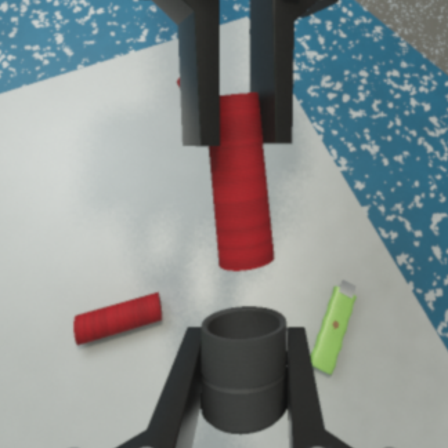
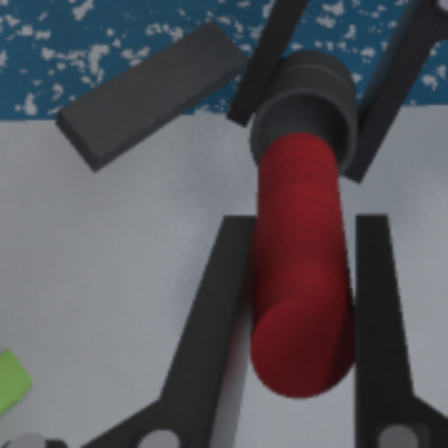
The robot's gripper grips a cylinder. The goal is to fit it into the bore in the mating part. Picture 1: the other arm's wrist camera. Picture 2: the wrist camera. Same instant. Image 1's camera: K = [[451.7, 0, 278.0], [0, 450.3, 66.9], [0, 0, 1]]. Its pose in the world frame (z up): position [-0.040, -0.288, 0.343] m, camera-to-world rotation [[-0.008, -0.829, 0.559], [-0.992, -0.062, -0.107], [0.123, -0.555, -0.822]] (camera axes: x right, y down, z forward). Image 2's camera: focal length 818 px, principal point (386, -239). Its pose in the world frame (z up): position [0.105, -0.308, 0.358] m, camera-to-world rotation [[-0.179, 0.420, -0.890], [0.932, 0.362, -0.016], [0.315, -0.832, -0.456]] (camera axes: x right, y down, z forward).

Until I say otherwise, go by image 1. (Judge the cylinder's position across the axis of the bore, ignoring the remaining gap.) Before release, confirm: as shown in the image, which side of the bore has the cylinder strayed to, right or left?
Right

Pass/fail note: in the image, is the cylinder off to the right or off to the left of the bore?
Off to the right

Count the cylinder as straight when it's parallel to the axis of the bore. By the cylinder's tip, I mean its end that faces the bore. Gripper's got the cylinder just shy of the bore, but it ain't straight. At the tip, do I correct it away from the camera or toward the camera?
Toward

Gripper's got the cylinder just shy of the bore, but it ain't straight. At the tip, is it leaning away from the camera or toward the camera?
Away

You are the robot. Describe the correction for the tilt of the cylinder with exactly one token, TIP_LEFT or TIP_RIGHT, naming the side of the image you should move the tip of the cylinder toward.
TIP_LEFT

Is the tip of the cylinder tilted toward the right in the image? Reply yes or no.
yes

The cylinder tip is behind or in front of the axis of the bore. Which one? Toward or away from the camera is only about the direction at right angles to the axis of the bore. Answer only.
in front

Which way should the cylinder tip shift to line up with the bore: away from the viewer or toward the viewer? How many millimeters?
away, 2.4 mm
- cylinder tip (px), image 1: (246, 261)
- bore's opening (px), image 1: (244, 322)
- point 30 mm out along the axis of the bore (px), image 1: (243, 219)
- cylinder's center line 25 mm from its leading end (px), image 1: (239, 177)
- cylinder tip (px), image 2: (297, 171)
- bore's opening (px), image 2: (303, 140)
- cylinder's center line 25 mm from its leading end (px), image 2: (300, 243)
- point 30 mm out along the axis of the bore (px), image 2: (293, 215)
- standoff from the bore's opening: 18.1 mm
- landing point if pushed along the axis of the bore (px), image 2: (303, 129)
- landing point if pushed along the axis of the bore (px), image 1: (247, 325)

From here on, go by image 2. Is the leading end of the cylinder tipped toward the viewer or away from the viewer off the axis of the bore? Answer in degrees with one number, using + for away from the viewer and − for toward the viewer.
0.9
